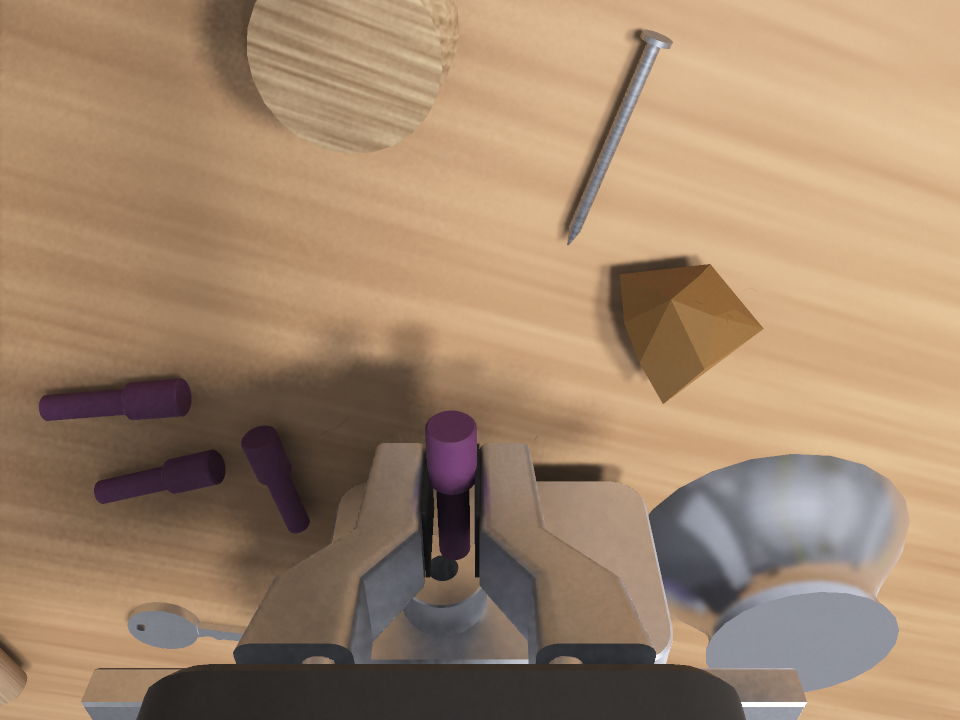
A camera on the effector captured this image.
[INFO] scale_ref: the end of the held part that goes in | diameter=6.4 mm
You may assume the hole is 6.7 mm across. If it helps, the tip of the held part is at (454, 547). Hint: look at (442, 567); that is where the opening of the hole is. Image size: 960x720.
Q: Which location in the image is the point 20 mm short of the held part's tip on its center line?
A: (452, 481)
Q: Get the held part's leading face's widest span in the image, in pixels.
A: 31 px
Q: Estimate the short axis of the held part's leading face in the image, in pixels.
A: 25 px
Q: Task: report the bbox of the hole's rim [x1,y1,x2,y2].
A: [427, 555, 458, 581]
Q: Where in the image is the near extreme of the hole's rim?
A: (443, 581)
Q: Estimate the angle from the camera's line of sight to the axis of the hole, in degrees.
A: 36 deg
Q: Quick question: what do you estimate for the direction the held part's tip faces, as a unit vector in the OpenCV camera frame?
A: [0.00, 0.78, 0.63]
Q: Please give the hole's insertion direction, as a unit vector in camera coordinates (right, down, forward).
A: [0.00, 0.78, 0.63]
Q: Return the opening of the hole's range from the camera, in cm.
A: 17.1 cm
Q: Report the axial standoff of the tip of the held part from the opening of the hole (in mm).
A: 8.4 mm
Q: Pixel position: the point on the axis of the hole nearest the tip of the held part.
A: (441, 543)
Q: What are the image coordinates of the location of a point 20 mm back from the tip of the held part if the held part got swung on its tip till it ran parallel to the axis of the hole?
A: (452, 481)
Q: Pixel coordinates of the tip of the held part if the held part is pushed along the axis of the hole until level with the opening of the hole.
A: (455, 572)
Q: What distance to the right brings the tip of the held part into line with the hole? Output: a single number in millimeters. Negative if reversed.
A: -2.7
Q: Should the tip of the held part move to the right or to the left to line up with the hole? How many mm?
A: Left, 2.7 mm
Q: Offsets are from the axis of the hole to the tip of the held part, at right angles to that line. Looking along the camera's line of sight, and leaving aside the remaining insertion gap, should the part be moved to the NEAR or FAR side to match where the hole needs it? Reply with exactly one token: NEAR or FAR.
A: FAR
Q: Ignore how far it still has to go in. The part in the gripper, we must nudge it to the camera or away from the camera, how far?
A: Away from the camera, 1.3 mm.
